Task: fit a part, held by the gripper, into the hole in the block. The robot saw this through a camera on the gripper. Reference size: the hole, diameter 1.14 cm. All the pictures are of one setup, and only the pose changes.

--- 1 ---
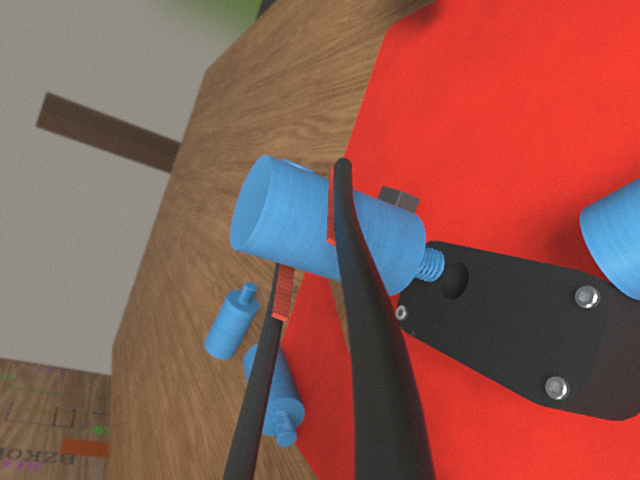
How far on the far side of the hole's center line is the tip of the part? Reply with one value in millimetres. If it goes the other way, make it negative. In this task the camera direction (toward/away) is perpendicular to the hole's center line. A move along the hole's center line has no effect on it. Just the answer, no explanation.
3.9

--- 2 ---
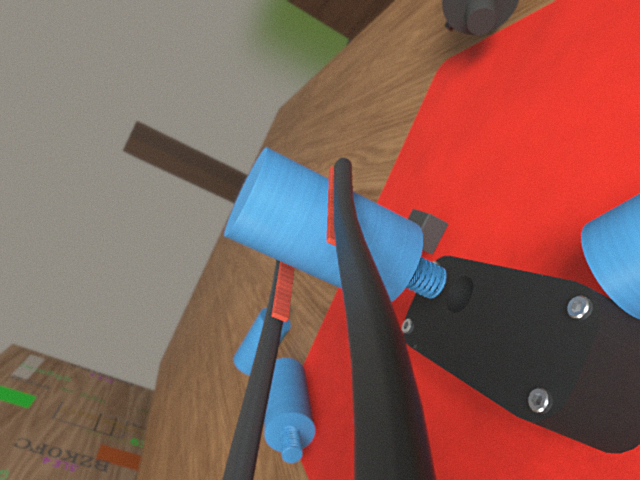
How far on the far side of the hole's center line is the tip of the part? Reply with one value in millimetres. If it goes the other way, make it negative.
0.0

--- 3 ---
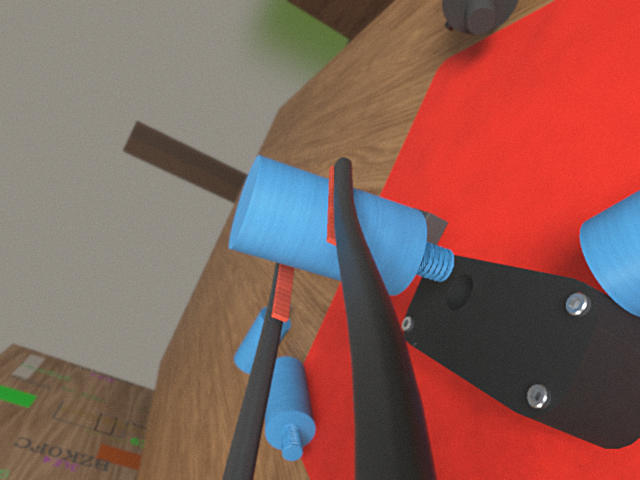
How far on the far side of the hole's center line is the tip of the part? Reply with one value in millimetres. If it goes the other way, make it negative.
-0.5
